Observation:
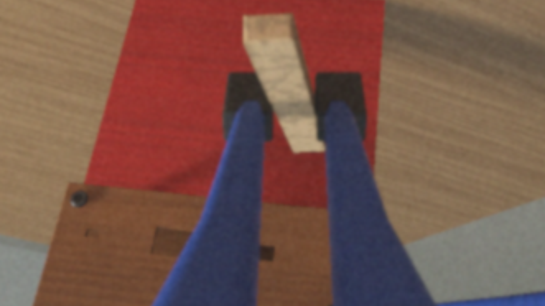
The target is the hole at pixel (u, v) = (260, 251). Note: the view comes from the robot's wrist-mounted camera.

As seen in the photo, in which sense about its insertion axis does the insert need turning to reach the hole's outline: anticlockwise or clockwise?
clockwise
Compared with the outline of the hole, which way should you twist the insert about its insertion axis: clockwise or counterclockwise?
Twist it clockwise.
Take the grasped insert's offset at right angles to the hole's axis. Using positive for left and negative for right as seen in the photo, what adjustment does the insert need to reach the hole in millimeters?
+16.8 mm
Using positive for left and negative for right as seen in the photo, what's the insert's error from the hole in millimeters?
-16.8 mm
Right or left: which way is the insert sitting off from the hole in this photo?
right
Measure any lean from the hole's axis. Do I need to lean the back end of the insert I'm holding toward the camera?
No.
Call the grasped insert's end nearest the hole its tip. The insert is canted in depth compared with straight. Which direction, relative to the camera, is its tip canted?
Away from the camera
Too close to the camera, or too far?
Too far.
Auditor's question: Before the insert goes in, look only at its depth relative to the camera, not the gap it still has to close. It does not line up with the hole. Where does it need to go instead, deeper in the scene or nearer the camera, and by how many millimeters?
Nearer the camera, 14.5 mm
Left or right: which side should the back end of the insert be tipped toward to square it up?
Right
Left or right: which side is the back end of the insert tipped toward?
Left
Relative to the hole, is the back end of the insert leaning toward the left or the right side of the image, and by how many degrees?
Toward the left side, 6 degrees
